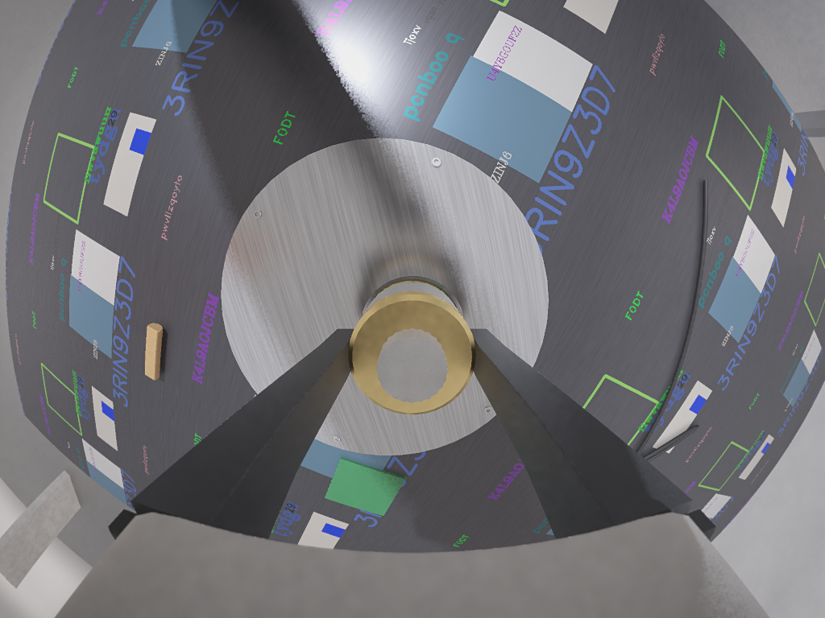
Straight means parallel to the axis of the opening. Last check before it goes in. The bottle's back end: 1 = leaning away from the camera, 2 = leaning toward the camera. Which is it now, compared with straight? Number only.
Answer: 2
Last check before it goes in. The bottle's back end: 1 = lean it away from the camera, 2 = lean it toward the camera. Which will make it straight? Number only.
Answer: 1
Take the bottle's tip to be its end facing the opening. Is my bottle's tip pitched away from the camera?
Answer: Yes.
